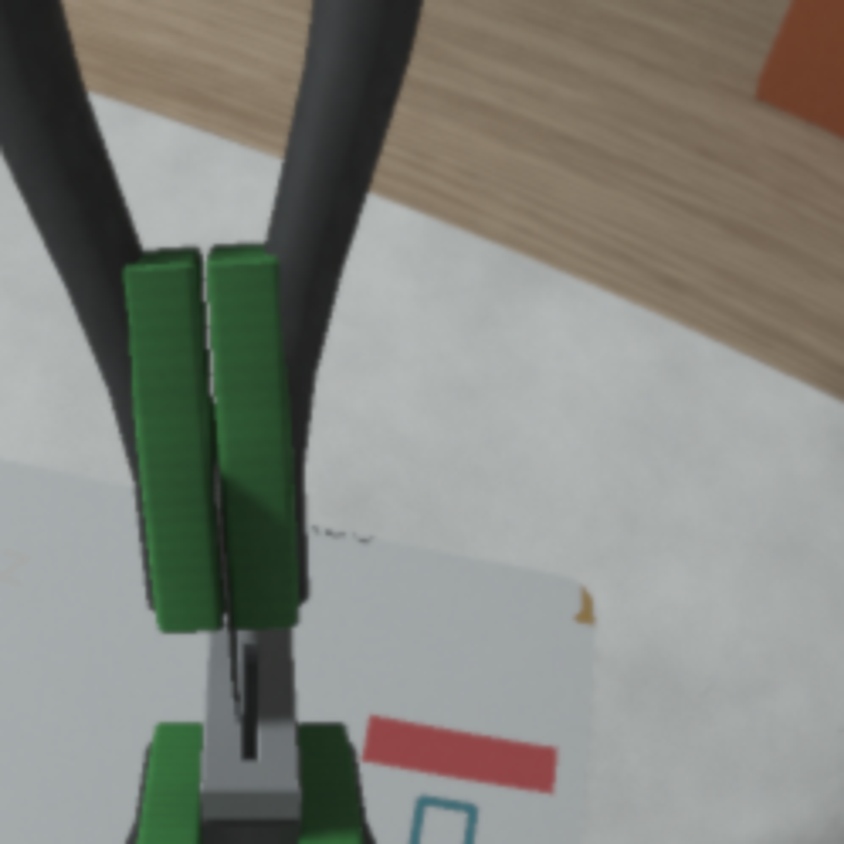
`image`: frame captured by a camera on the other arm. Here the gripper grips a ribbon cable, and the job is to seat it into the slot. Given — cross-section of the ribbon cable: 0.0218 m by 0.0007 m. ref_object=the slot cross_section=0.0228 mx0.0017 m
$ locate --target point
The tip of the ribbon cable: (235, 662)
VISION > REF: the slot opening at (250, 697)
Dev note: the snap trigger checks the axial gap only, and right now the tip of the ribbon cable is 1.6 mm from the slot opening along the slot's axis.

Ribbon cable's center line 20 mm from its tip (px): (224, 542)
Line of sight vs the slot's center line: 49°
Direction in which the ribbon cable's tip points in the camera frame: [0.06, 0.85, 0.52]
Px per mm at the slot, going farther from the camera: 5.1
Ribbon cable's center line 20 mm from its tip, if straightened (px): (234, 533)
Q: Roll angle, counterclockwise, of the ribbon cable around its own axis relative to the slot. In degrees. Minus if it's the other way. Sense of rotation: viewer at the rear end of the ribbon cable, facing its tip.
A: 3
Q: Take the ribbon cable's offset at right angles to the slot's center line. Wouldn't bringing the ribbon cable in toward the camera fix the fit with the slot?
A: Yes
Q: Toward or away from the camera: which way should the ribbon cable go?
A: Toward the camera
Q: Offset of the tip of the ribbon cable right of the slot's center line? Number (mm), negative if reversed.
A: -1.9
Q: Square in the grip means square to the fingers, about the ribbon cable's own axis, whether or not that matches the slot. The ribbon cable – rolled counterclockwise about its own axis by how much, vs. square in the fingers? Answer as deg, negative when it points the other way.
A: 2
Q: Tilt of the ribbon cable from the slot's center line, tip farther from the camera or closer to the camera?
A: Farther
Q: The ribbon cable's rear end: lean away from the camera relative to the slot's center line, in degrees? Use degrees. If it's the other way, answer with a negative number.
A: -5
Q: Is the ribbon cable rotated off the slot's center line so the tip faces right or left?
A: Right
